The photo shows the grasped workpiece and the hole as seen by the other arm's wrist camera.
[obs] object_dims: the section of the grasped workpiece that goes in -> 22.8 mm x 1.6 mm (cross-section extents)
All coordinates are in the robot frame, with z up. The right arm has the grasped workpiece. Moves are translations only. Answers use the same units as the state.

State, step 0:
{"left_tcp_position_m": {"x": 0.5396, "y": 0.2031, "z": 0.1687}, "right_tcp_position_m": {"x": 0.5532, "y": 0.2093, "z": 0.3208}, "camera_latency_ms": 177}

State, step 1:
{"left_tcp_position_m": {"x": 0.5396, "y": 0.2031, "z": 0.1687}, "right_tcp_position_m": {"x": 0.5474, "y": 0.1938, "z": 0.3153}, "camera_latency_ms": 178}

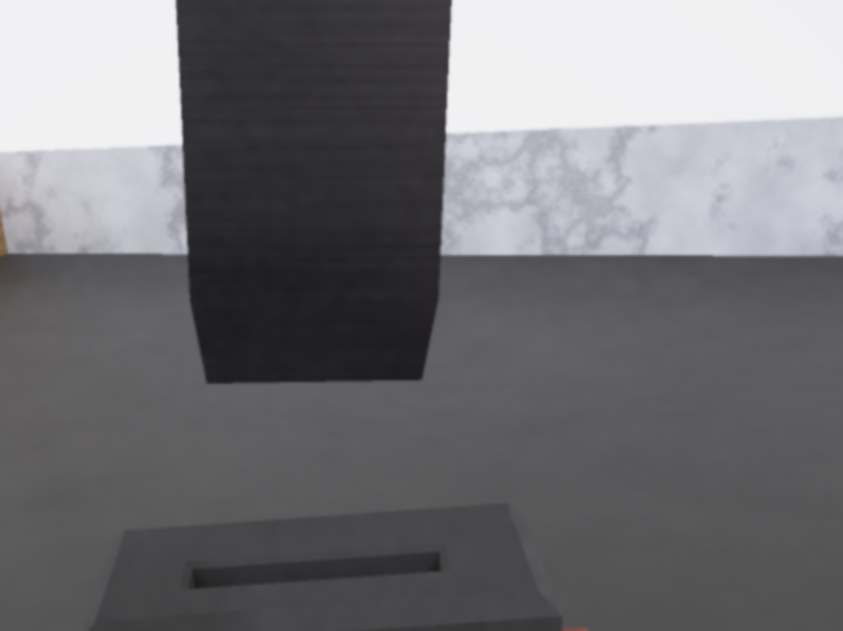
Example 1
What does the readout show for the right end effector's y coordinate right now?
0.1938 m
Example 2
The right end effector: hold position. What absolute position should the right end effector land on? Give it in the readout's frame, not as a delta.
{"x": 0.5474, "y": 0.1938, "z": 0.3153}
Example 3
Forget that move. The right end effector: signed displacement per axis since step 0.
{"x": -0.0058, "y": -0.0155, "z": -0.0055}
